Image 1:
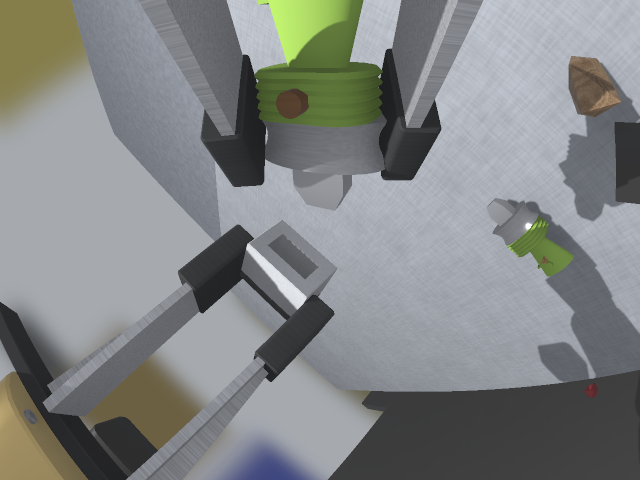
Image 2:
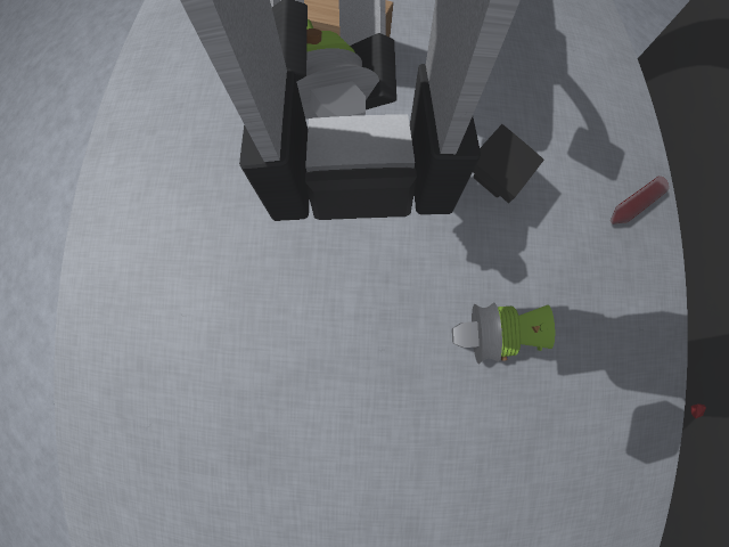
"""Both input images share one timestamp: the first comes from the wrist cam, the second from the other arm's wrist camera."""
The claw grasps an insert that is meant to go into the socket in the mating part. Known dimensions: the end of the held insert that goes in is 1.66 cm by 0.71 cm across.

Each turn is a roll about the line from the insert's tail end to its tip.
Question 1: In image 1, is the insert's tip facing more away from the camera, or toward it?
away
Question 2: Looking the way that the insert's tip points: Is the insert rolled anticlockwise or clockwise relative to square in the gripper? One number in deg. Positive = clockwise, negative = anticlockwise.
+26.8
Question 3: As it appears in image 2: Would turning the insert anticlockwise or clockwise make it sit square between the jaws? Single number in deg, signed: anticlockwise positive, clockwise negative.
-26.8
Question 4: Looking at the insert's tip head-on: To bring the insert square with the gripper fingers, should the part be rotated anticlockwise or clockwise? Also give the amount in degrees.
clockwise, 26.8°
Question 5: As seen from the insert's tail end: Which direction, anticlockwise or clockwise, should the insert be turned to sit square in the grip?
anticlockwise
